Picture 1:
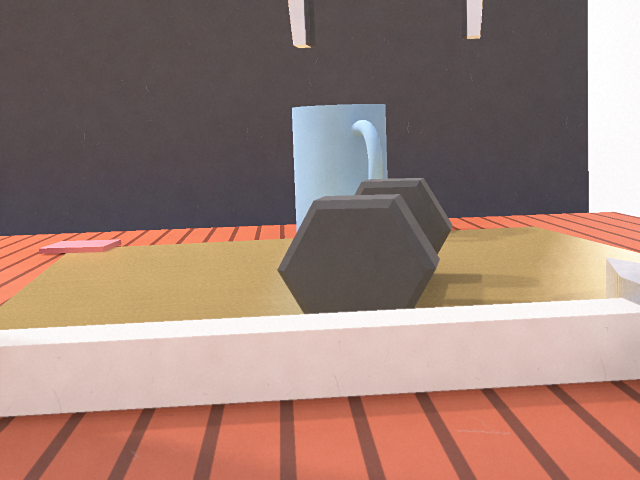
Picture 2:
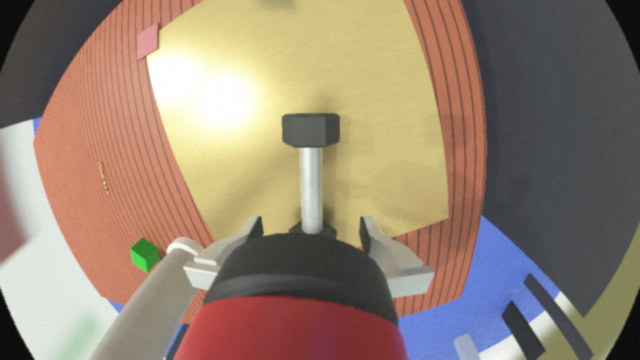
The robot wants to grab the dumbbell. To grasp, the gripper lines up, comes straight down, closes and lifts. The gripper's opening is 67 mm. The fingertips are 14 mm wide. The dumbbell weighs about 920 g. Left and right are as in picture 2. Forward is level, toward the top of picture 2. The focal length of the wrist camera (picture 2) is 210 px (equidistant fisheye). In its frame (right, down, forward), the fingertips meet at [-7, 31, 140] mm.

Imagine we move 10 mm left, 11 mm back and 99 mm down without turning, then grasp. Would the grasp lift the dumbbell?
Yes
